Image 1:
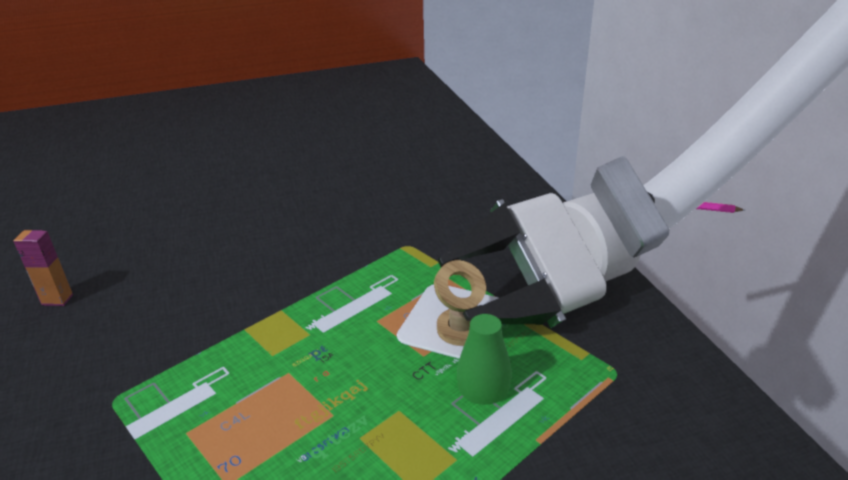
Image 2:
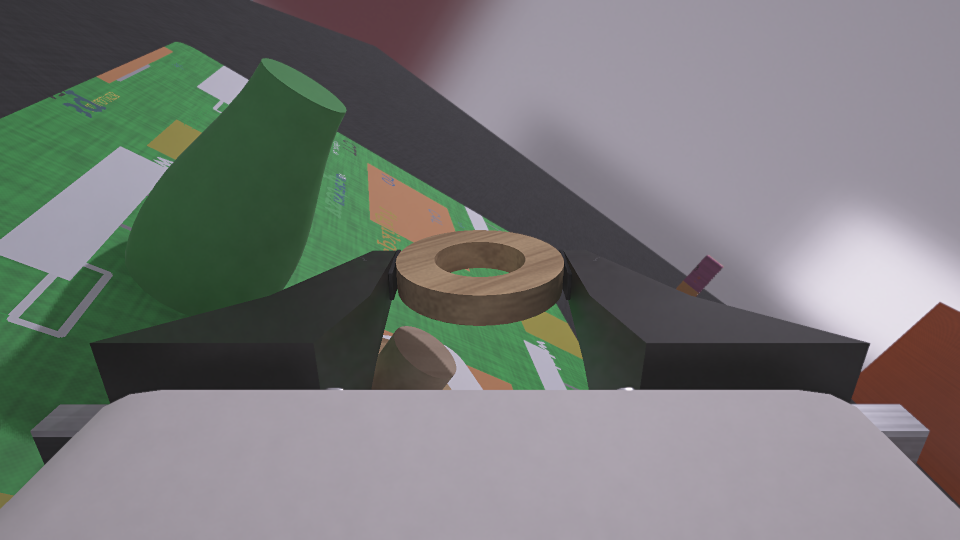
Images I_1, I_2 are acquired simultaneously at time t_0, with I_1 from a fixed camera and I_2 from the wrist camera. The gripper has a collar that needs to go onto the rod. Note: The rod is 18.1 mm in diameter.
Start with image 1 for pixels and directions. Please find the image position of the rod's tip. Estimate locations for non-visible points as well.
[461, 309]
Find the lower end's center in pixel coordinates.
[458, 287]
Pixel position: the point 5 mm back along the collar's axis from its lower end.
[460, 285]
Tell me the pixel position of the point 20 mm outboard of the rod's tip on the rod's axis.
[461, 289]
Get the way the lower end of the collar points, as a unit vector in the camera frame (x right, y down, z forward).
[-0.28, 0.42, 0.86]
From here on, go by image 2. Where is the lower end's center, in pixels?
[479, 285]
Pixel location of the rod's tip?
[425, 351]
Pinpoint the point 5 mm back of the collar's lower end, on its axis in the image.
[479, 266]
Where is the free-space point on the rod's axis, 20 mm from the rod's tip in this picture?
[471, 290]
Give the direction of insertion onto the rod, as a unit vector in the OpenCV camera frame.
[-0.57, 0.76, 0.31]
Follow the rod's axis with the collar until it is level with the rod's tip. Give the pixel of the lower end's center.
[431, 350]
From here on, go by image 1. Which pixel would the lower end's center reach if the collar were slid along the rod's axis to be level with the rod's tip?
[458, 309]
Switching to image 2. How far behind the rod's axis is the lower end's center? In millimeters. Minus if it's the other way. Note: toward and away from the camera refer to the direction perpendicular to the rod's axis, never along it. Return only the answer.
2.2
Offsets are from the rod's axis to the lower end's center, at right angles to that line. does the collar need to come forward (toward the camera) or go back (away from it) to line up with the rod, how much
forward, 2.2 mm
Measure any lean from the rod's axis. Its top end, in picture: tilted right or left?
left
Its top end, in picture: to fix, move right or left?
right
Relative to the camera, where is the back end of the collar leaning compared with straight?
Toward the camera
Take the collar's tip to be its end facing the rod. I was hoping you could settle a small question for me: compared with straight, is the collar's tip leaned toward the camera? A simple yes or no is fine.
No
